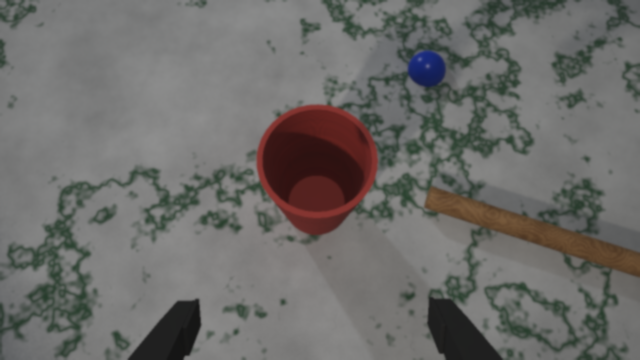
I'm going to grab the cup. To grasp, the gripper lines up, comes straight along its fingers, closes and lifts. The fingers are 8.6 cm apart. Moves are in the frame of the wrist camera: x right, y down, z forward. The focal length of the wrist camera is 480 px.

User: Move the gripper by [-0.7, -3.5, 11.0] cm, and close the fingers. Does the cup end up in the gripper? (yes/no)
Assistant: no
